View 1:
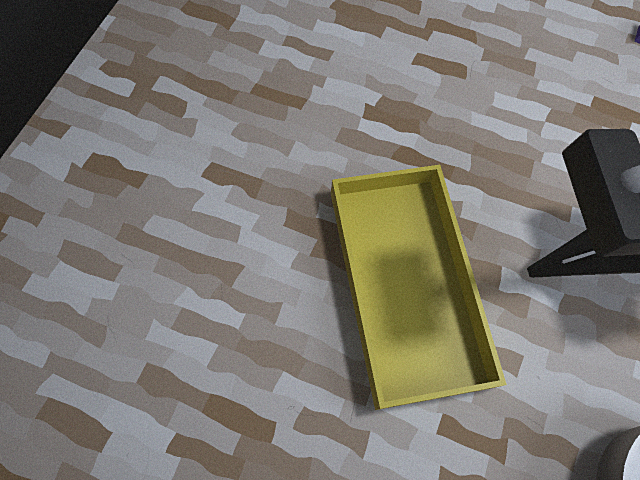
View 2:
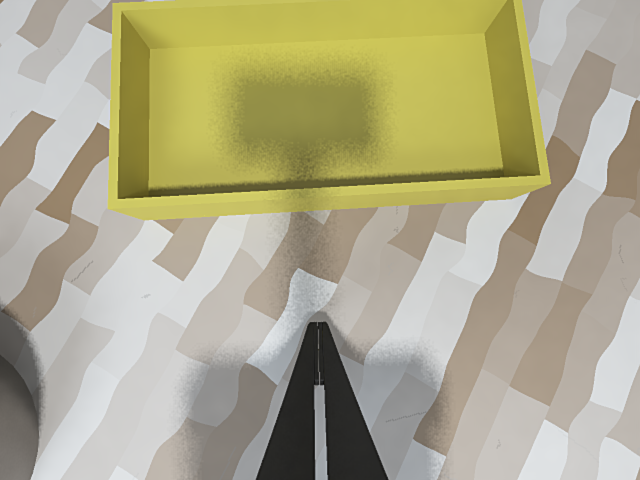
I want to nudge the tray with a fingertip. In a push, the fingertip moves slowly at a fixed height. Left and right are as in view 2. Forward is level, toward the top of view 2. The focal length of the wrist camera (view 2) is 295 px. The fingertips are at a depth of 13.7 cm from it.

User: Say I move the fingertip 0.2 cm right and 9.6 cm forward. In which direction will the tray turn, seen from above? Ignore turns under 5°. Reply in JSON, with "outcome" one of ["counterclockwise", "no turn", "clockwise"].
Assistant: {"outcome": "no turn"}

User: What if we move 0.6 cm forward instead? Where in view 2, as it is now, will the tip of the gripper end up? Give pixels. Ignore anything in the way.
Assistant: (317, 310)

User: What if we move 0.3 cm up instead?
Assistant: (317, 326)

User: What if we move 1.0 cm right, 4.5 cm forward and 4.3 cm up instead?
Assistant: (347, 208)

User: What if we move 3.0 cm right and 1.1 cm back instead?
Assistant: (382, 347)
